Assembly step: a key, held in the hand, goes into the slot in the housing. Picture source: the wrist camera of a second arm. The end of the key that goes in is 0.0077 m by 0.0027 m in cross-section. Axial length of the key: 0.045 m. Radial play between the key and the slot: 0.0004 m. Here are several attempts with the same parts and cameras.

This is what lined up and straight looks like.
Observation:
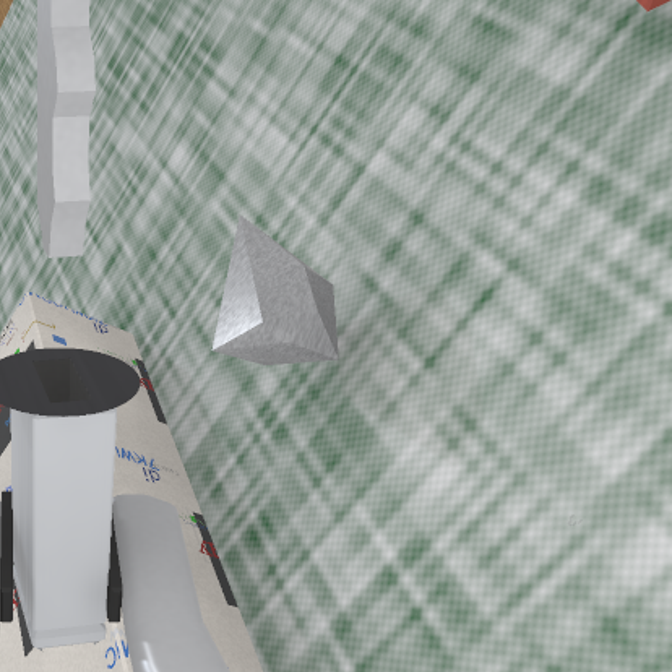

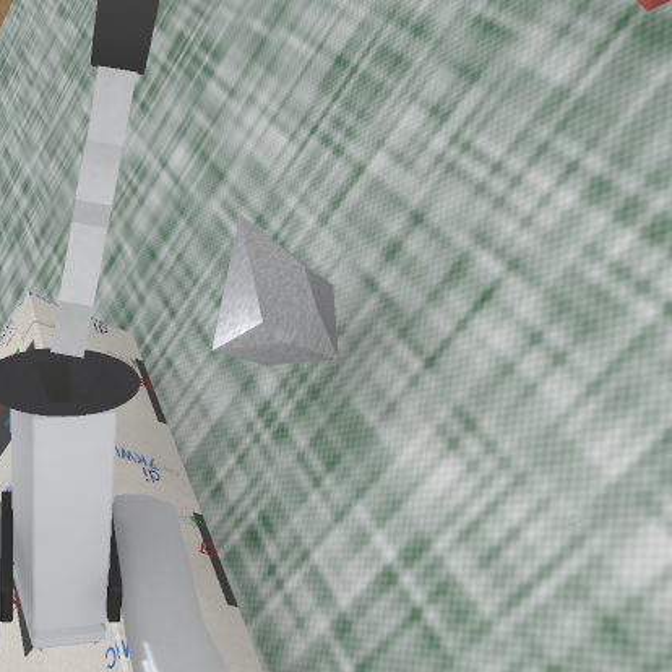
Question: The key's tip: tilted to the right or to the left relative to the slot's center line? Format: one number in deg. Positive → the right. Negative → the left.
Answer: -8.6
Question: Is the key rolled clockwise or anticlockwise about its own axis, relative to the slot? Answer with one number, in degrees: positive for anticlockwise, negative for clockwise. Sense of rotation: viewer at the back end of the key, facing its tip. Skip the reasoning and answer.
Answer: -16.6
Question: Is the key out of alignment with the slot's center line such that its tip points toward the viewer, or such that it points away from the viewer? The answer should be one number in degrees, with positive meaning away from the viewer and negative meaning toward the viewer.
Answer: -4.5
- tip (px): (67, 350)

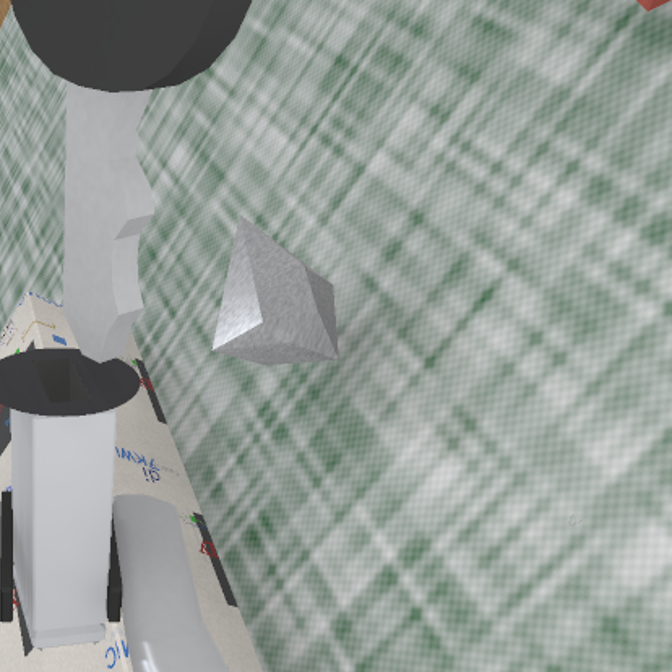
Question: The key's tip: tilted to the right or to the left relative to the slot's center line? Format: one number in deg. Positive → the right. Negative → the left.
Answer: 0.0
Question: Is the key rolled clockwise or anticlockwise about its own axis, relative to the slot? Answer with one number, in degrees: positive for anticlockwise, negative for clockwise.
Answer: 26.6
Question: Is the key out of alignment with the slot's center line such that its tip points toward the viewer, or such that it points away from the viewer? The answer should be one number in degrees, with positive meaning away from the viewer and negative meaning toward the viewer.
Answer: 0.0
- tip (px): (102, 354)

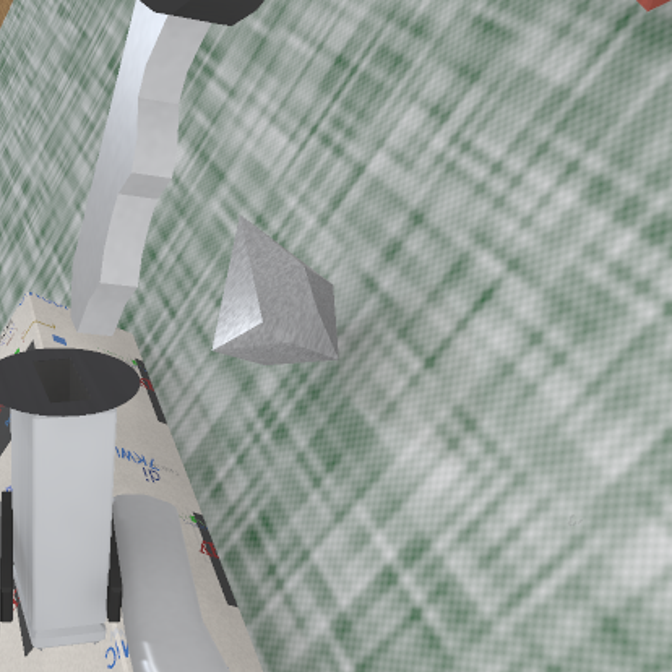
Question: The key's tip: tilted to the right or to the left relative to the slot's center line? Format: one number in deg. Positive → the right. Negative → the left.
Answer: -11.7
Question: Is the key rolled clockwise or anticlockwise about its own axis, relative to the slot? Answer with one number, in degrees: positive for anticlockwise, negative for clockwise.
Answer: 0.0
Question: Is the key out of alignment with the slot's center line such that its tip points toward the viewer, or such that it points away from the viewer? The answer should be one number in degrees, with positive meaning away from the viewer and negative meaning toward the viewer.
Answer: 3.6
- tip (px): (91, 326)
